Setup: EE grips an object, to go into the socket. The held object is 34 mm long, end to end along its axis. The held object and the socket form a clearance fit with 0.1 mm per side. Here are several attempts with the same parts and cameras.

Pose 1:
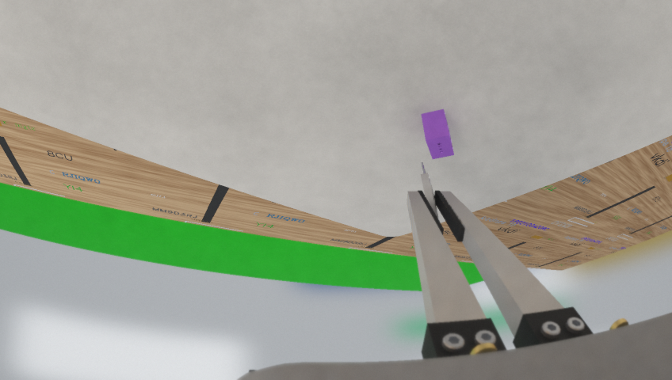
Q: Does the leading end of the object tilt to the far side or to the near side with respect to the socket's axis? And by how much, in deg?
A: 10° to the far side
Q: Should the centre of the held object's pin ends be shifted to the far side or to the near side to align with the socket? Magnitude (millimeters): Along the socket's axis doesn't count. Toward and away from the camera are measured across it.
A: 11 mm to the near side
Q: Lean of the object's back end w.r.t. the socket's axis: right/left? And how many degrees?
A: 4° right
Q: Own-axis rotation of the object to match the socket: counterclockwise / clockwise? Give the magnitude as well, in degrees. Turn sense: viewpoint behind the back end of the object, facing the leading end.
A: 1° counterclockwise

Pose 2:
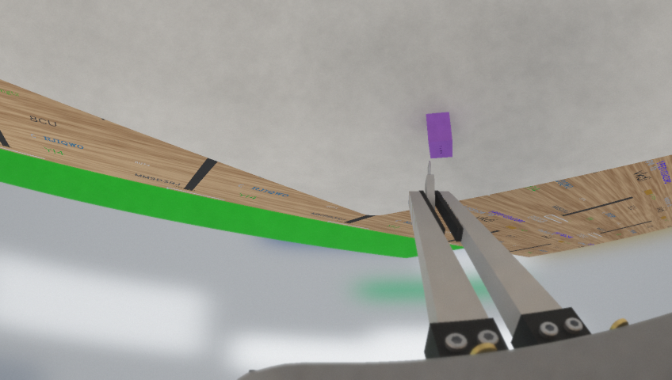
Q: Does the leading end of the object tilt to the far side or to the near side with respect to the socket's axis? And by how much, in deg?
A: 1° to the far side
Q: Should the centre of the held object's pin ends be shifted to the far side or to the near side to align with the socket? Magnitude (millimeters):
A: 6 mm to the near side
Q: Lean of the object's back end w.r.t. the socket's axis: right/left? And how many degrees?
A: 2° left
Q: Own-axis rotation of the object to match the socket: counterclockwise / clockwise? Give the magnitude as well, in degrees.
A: 9° counterclockwise

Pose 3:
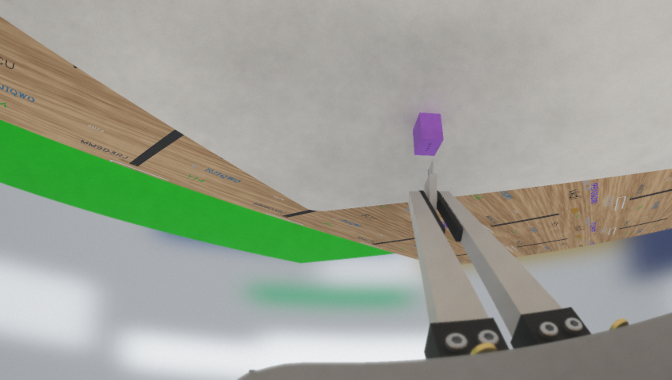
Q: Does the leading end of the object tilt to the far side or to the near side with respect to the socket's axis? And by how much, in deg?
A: 9° to the far side
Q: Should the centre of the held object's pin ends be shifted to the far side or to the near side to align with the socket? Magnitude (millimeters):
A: 2 mm to the far side
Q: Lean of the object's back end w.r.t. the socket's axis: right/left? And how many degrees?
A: 4° left
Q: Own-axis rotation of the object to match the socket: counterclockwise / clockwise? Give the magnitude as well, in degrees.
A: 0°

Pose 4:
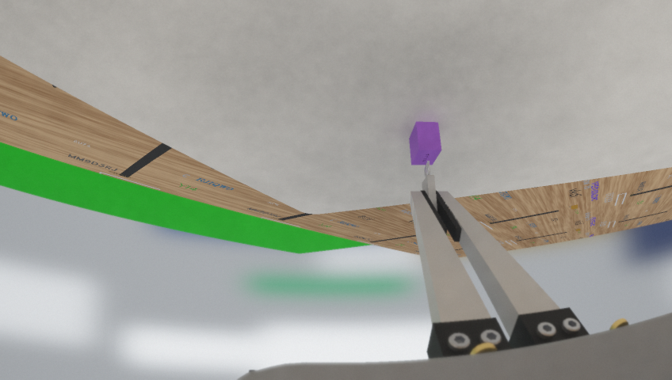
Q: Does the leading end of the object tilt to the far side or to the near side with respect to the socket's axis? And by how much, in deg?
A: 0°
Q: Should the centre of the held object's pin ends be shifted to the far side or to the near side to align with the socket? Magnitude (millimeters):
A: 0 mm
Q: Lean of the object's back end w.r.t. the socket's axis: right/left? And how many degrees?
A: 0°
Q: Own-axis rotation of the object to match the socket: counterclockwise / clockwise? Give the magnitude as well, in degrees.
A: 0°

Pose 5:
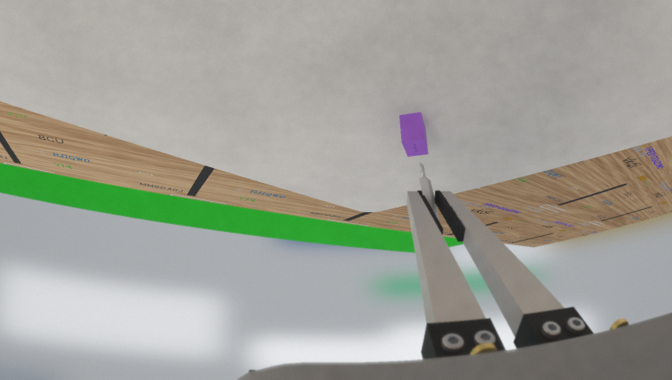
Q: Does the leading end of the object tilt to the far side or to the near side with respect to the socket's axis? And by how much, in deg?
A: 9° to the near side
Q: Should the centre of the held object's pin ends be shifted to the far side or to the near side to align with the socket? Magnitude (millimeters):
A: 4 mm to the far side
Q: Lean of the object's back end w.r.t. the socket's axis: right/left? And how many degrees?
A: 9° right
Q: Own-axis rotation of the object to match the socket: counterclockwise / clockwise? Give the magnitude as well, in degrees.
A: 6° clockwise

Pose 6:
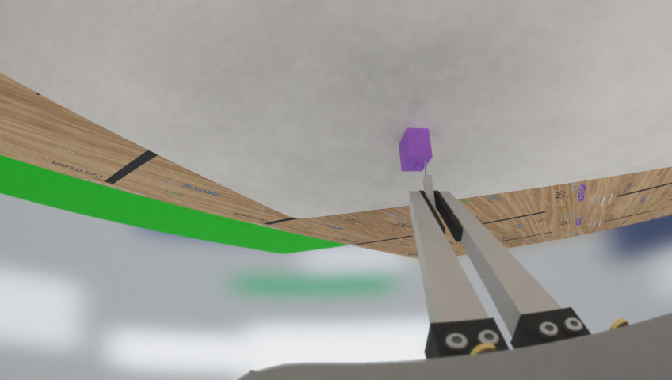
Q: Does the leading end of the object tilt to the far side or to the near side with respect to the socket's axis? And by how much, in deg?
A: 0°
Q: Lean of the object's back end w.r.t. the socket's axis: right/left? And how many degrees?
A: 1° right
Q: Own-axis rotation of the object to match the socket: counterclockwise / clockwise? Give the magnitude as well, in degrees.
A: 13° clockwise

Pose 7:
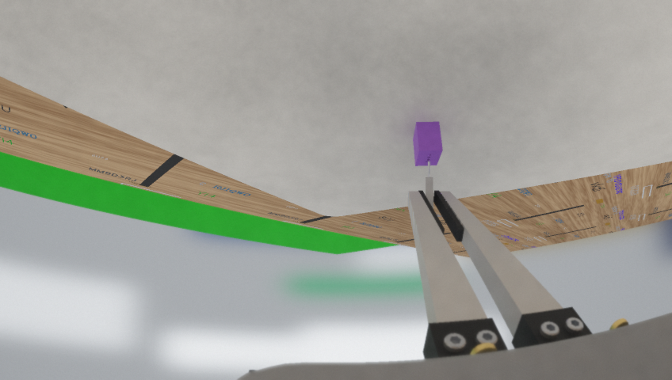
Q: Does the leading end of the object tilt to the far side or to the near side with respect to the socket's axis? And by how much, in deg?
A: 10° to the near side
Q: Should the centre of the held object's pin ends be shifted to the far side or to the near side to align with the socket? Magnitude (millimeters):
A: 0 mm
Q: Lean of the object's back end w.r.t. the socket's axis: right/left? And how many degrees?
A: 4° left
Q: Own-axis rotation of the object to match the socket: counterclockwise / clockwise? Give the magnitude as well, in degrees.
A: 9° clockwise

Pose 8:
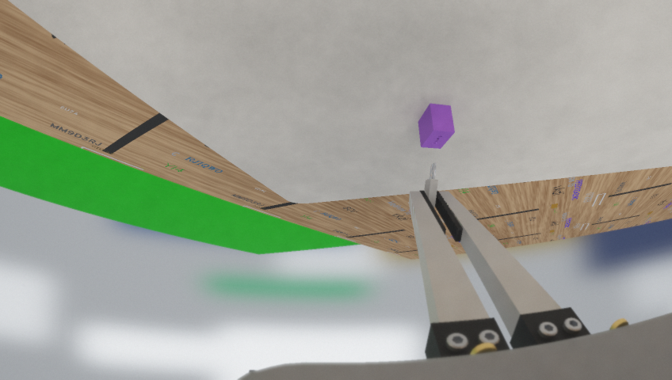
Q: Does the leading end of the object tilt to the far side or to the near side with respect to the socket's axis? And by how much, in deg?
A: 15° to the near side
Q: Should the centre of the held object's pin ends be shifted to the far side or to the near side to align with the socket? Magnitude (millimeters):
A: 2 mm to the far side
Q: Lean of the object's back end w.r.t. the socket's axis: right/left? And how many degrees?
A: 13° left
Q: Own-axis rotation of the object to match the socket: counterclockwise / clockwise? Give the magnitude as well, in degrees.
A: 7° clockwise
